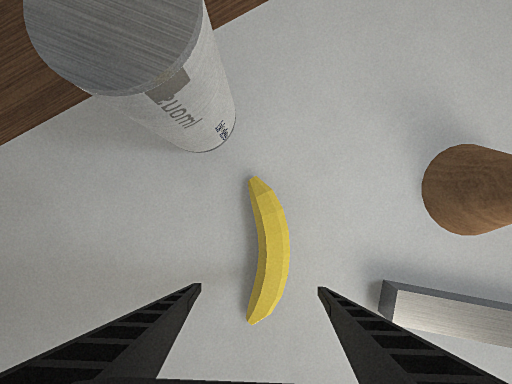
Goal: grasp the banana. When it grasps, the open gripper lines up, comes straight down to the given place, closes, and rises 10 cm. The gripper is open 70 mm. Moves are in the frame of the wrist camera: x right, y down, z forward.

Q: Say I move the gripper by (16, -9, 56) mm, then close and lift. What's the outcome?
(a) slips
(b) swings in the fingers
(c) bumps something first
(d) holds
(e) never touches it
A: d
